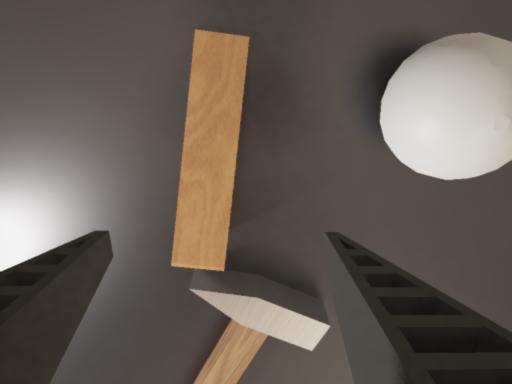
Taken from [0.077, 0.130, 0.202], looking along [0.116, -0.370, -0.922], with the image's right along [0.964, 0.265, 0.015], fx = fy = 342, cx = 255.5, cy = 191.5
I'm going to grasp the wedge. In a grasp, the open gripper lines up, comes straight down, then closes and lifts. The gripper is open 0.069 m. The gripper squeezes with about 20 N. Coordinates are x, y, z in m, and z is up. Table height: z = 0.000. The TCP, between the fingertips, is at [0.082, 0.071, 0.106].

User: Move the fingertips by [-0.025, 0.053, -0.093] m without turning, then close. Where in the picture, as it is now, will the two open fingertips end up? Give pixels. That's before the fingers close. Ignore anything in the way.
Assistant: [140, 50] and [276, 52]

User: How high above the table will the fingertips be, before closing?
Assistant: 0.013 m

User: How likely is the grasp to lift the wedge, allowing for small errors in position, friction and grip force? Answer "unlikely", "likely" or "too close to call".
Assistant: unlikely

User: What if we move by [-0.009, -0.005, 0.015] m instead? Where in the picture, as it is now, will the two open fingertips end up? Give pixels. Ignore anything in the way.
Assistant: [58, 276] and [298, 277]

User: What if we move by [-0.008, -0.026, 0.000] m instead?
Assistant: [78, 300] and [275, 301]

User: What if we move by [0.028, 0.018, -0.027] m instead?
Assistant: [216, 183] and [393, 184]

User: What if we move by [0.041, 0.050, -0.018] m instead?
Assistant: [272, 115] and [476, 118]

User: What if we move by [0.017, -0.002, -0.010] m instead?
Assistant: [169, 243] and [359, 244]

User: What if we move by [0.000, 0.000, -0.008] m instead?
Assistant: [120, 231] and [318, 232]
